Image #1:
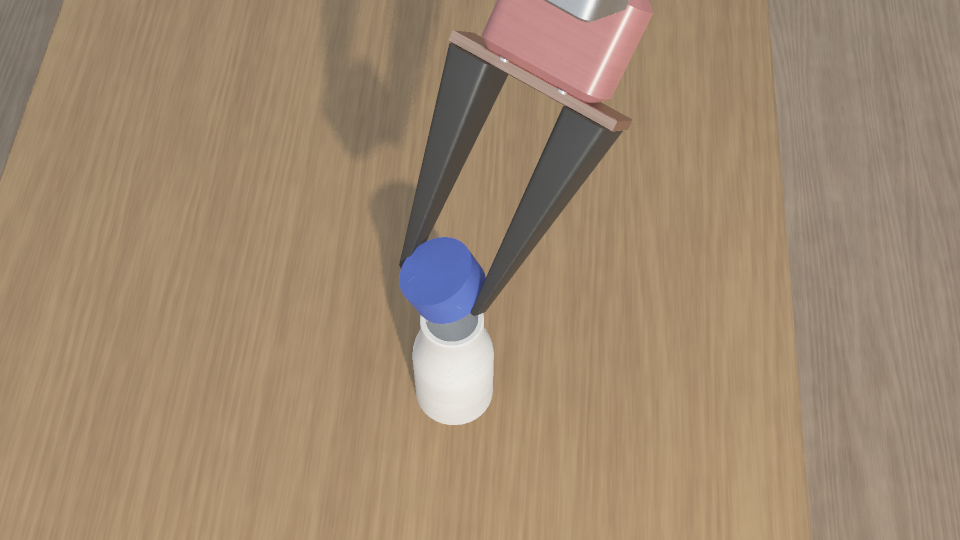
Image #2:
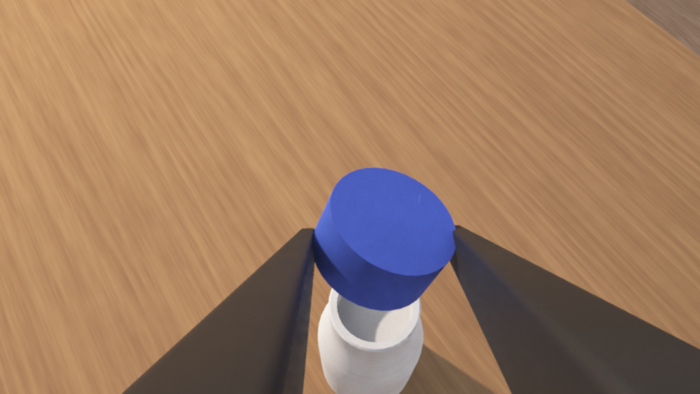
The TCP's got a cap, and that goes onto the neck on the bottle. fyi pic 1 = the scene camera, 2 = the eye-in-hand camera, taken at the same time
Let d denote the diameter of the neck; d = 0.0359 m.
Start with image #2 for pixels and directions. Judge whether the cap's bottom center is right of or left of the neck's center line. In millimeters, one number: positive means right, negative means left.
-3.3

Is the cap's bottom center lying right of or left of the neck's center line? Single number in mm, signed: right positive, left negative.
-3.3

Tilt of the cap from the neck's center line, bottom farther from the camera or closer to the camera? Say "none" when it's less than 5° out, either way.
closer

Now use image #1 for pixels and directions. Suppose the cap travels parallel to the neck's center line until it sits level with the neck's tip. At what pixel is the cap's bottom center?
(451, 325)

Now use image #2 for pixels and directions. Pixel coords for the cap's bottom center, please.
(371, 255)

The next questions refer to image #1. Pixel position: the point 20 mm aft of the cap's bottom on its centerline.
(435, 270)

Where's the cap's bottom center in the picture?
(450, 290)

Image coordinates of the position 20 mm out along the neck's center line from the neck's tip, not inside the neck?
(451, 300)

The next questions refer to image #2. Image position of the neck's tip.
(374, 304)

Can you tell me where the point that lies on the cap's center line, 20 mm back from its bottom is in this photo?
(394, 217)

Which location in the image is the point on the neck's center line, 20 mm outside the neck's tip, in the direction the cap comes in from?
(377, 286)

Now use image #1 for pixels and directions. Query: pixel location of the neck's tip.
(451, 318)

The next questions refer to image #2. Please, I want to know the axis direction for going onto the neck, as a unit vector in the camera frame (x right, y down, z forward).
[-0.01, 0.49, 0.87]

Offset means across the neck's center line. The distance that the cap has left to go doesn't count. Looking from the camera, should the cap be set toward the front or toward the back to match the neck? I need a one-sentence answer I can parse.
It should be set toward the front.

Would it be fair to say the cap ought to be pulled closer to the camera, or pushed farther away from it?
pulled

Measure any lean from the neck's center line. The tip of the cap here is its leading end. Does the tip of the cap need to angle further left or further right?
Further right

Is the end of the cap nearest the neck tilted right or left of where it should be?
left

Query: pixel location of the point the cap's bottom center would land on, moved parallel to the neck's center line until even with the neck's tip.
(367, 295)

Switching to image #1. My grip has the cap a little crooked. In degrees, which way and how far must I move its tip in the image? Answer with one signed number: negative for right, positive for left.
22°

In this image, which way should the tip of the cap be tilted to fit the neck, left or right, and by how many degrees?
Left, 22 degrees
